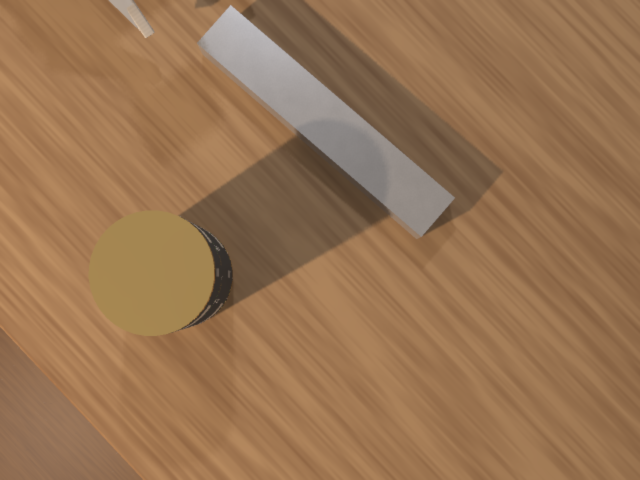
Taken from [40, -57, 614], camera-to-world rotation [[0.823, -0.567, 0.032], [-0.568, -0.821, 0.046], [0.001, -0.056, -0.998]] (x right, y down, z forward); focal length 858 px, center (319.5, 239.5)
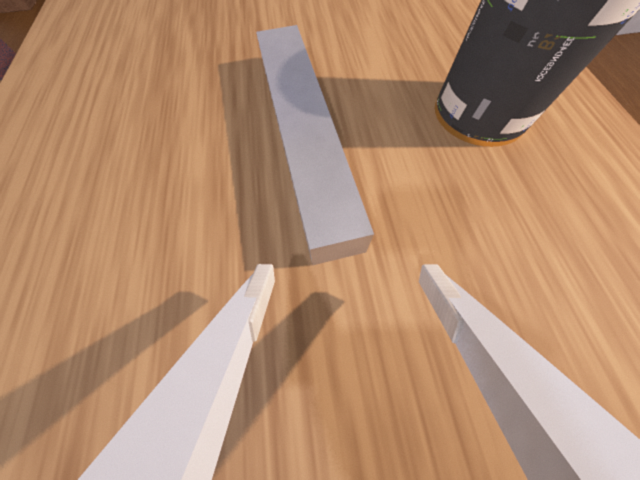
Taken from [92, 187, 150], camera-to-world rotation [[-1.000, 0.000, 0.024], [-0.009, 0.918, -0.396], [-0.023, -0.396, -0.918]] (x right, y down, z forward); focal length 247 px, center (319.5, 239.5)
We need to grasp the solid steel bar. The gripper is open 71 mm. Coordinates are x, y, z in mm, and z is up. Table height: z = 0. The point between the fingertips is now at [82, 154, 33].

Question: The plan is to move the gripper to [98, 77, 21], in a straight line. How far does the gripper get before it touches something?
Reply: All the way

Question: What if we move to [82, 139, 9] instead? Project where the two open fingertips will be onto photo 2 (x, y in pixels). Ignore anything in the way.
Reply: [283, 260] and [402, 261]

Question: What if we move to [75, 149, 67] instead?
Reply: [276, 235] and [471, 234]
